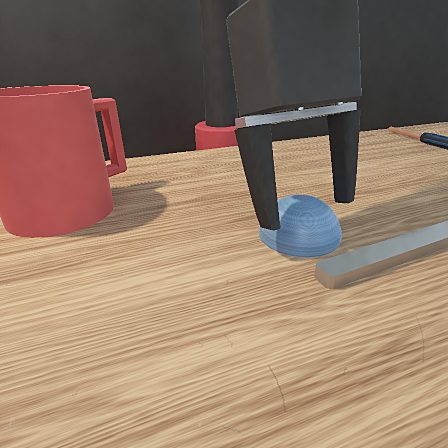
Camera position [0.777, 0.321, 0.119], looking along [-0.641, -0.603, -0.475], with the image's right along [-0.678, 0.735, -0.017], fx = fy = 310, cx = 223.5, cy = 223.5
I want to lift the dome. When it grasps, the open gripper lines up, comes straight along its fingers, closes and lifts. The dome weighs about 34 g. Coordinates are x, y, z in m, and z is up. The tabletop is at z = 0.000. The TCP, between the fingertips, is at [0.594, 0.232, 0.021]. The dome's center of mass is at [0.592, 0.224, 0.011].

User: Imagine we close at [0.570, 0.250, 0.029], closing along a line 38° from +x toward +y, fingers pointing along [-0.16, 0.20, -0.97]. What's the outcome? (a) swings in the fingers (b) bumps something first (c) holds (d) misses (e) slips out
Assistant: d
